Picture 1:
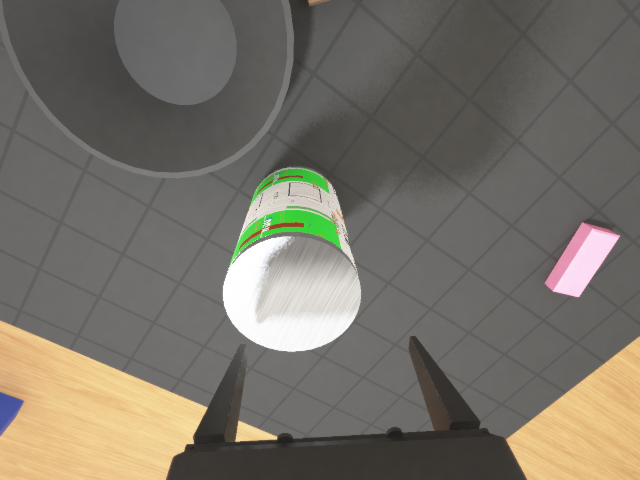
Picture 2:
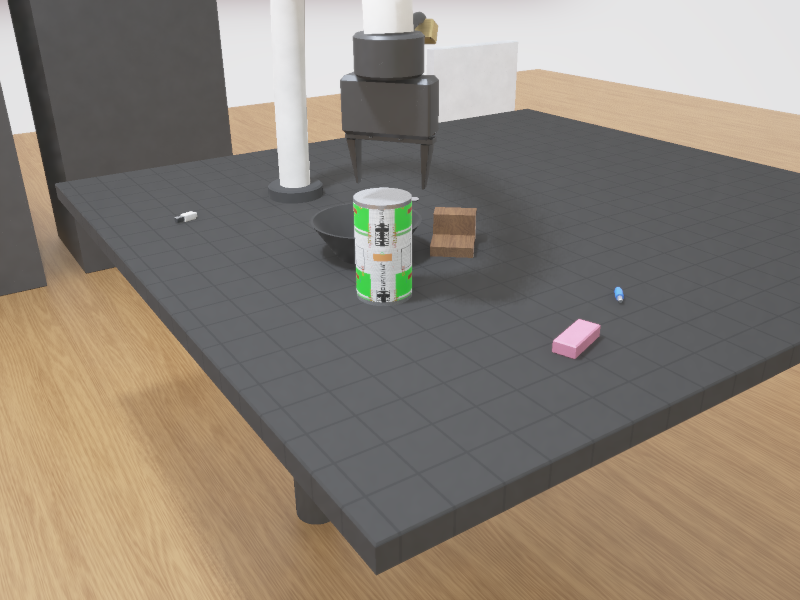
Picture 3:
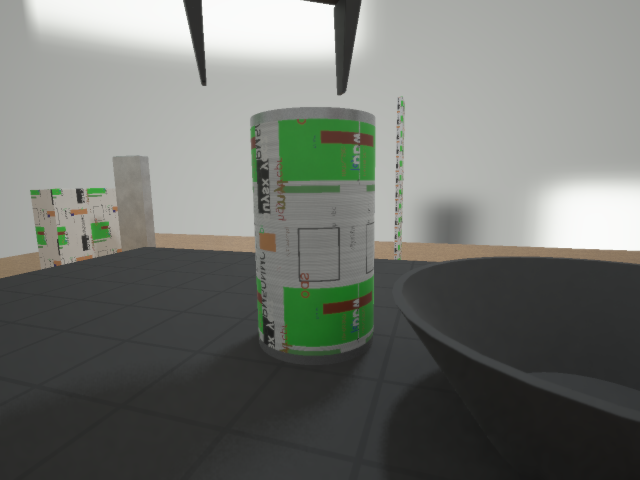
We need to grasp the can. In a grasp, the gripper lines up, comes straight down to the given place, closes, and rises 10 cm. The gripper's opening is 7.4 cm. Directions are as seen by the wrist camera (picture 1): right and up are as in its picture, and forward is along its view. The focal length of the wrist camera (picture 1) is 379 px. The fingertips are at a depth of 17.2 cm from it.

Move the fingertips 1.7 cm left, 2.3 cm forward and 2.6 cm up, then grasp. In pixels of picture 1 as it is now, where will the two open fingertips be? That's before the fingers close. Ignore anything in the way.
(221, 286) and (365, 280)

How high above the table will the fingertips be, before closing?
10.7 cm

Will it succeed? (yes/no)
yes

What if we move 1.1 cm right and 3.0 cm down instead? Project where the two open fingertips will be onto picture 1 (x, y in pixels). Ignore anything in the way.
(272, 417) and (434, 408)

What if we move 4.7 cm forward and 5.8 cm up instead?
(262, 225) and (390, 221)
